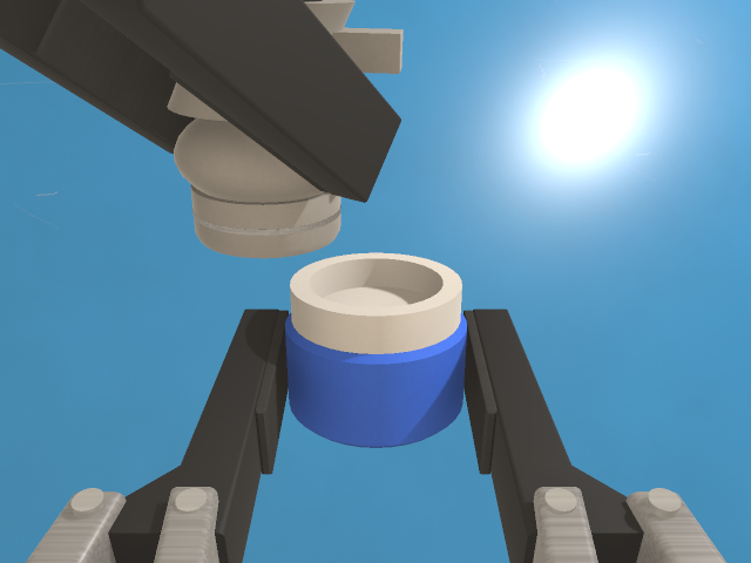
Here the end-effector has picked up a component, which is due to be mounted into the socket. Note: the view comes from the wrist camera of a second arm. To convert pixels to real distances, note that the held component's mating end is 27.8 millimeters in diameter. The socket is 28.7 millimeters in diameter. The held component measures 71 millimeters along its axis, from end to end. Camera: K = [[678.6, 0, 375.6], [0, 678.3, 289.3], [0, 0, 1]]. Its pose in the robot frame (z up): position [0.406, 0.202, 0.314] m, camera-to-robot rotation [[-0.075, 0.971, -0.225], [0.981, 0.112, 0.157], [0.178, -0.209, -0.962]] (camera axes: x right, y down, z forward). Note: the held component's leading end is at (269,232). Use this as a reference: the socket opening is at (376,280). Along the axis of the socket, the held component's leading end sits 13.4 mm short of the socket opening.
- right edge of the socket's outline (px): (442,278)
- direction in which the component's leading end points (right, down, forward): [-0.02, 0.91, 0.42]
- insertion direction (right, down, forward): [0.00, 0.93, 0.38]
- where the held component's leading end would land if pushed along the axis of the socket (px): (273,296)
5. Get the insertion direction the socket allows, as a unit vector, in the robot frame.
[0.82, 0.16, -0.56]
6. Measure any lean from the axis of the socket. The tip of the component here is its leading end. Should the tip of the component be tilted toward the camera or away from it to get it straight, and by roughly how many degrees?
Toward the camera, 3°
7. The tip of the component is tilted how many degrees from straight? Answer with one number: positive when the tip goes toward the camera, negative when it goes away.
-3°
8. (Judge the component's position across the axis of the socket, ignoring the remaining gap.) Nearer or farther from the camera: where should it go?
farther
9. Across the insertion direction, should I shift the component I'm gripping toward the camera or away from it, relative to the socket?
I should shift it away from the camera.
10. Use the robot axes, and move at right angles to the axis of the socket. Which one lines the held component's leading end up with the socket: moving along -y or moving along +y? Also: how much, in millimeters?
+y, 21 mm
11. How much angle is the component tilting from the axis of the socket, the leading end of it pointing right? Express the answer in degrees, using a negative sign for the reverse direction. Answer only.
-1
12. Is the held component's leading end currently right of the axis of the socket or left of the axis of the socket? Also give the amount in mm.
left, 21 mm
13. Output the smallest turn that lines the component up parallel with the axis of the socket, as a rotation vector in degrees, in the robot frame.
[1, -3, 0]
